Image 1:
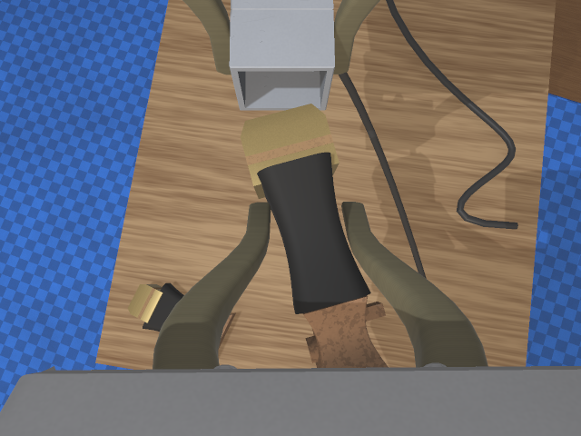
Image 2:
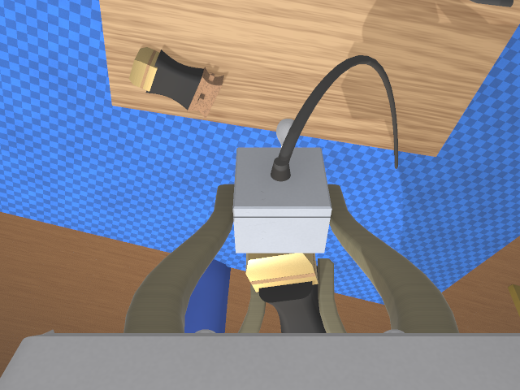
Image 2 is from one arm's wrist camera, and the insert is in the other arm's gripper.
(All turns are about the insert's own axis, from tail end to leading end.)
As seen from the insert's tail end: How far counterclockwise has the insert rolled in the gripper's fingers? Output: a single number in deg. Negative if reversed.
0
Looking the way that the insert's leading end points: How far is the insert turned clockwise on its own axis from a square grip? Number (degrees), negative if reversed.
0
